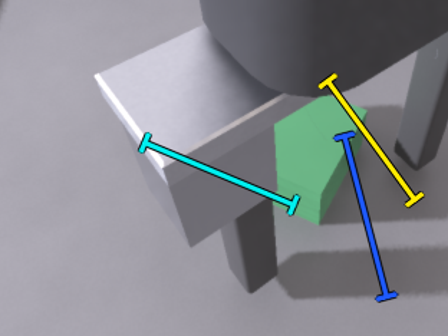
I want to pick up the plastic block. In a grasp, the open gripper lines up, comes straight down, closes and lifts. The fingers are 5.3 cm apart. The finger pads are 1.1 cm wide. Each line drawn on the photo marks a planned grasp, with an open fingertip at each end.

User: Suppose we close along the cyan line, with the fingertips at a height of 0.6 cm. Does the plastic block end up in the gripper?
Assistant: No
